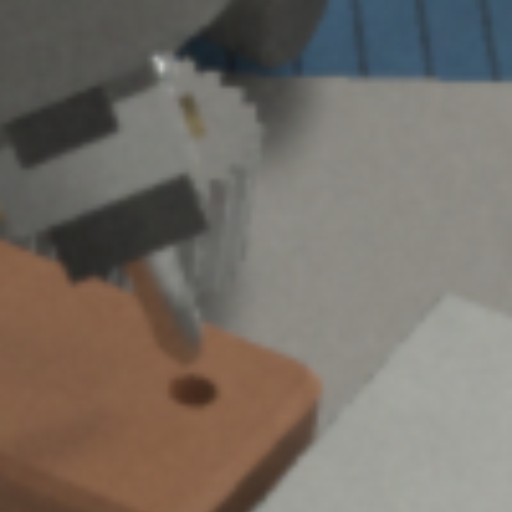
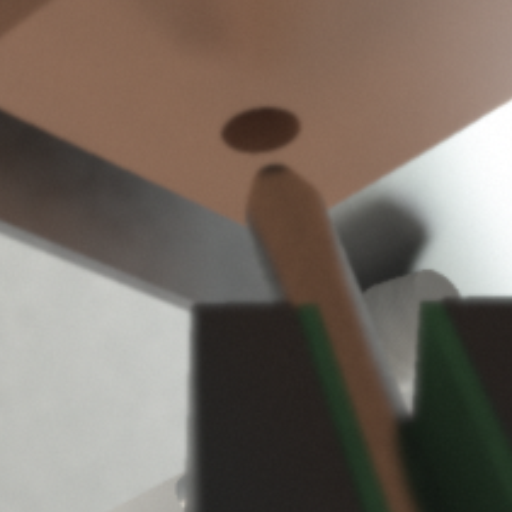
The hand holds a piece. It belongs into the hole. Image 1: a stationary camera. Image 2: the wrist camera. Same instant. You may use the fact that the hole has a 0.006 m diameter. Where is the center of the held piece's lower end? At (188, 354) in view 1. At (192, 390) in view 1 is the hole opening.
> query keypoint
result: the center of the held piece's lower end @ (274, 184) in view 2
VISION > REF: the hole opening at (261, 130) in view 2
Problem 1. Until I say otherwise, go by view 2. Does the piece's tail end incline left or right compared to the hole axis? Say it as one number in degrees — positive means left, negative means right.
-5
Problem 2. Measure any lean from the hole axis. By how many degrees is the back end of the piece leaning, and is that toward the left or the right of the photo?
5°, toward the right.
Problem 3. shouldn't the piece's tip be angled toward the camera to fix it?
yes
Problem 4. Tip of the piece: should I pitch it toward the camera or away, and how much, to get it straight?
Toward, 23°
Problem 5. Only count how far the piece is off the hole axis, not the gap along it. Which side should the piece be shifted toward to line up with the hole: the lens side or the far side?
the far side
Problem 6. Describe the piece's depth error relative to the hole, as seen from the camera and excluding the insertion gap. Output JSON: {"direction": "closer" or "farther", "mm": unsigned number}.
{"direction": "closer", "mm": 1.1}
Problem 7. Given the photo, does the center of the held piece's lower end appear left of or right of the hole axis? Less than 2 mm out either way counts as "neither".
neither
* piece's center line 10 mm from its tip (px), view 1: (161, 290)
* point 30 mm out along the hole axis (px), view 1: (222, 168)
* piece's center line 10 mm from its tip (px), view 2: (307, 276)
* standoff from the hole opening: 5.1 mm
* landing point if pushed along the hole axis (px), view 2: (261, 121)
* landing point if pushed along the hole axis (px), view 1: (183, 391)
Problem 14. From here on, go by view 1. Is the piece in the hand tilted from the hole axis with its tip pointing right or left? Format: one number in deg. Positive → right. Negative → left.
23
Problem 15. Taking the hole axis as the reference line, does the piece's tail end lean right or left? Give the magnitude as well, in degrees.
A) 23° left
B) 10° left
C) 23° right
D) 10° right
A
